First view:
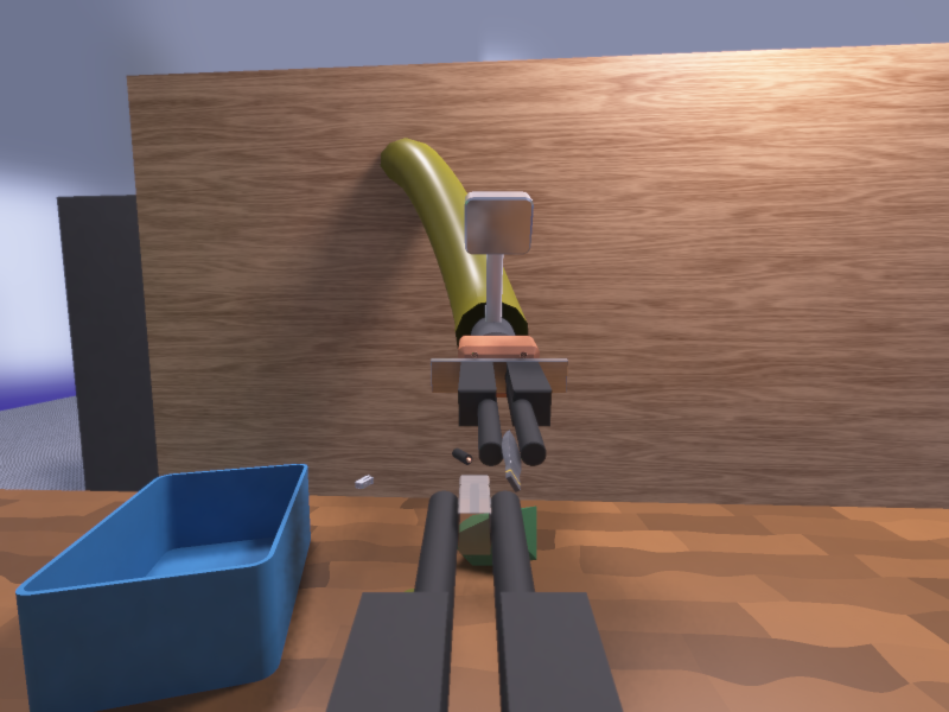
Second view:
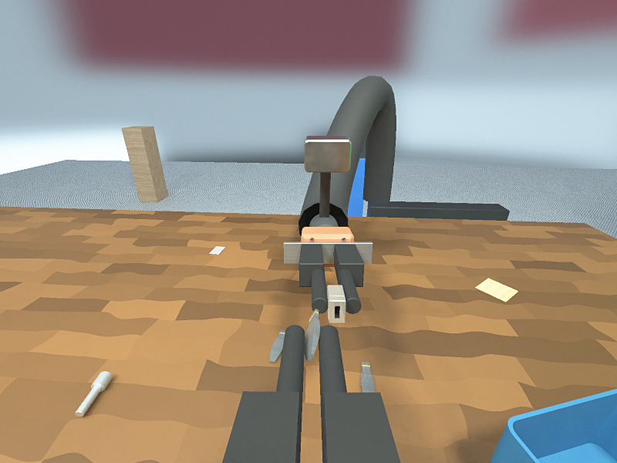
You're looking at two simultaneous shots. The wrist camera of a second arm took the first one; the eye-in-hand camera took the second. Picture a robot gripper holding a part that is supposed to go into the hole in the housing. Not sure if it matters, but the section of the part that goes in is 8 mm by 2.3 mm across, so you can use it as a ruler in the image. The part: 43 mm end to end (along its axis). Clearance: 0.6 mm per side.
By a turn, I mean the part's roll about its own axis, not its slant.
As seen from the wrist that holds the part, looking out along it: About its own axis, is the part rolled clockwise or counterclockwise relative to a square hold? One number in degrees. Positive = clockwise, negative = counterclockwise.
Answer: +31
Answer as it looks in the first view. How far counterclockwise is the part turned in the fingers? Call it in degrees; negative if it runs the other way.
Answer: +31
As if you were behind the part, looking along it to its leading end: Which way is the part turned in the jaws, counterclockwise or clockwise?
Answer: Clockwise
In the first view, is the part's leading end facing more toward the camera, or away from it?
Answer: Toward
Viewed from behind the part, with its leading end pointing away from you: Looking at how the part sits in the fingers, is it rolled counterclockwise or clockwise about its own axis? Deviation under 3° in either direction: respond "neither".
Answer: Clockwise
